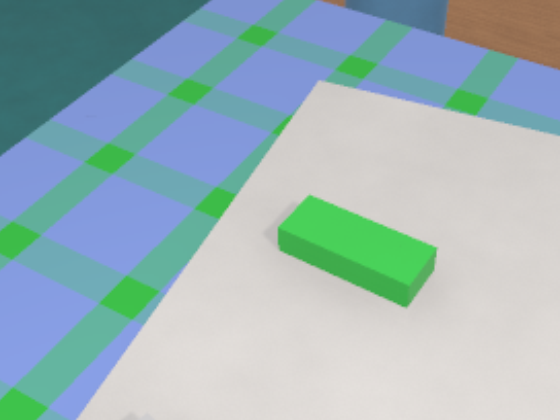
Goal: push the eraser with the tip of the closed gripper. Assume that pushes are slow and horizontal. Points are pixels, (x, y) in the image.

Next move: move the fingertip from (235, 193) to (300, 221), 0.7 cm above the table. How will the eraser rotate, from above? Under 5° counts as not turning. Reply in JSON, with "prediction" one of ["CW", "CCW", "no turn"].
{"prediction": "no turn"}
